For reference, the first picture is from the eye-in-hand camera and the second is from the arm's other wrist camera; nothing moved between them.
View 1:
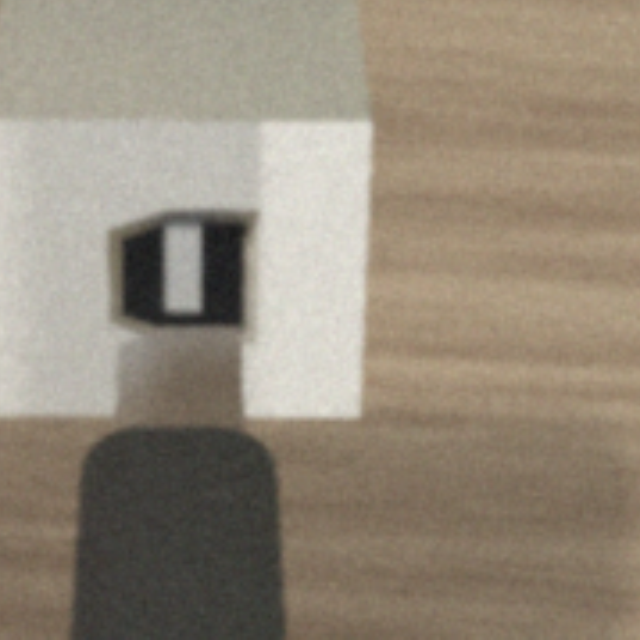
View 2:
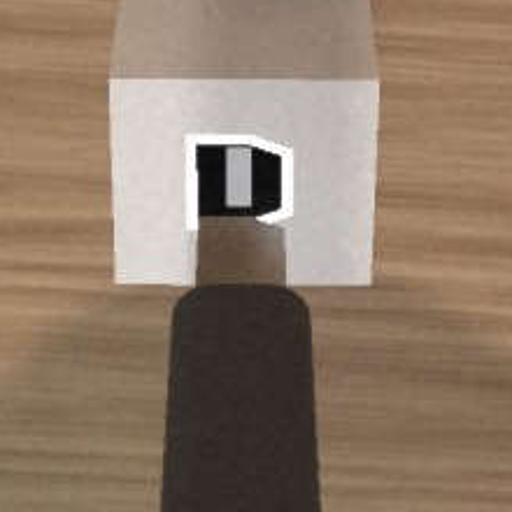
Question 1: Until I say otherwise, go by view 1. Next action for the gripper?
It's lined up and straight, so guide it straight in.
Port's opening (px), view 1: [183, 277]
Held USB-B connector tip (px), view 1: [179, 379]
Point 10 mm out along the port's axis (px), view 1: [183, 378]
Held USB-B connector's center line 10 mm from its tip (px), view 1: [178, 494]
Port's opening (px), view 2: [239, 182]
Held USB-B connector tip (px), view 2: [241, 252]
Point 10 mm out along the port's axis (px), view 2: [238, 252]
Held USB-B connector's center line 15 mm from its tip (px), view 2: [241, 375]
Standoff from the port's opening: 10 mm
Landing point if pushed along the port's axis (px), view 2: [241, 182]
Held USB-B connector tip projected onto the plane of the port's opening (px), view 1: [179, 277]
